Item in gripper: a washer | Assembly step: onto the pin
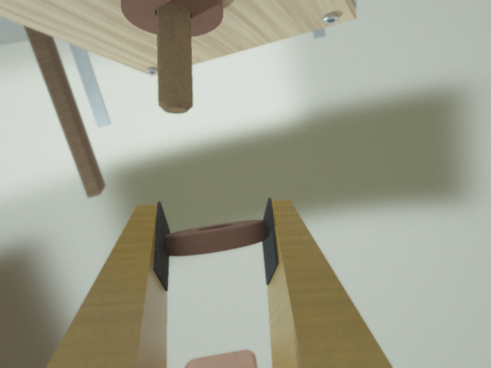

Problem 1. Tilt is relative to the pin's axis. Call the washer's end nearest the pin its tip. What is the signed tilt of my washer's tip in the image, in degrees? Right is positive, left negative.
-7°
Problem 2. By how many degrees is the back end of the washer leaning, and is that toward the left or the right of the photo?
7°, toward the right.
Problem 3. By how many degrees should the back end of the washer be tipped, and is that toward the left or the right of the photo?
7°, toward the left.
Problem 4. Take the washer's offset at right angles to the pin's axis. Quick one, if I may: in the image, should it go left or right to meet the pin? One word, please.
left
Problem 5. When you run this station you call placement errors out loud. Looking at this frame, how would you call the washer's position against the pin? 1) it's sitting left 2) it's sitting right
2
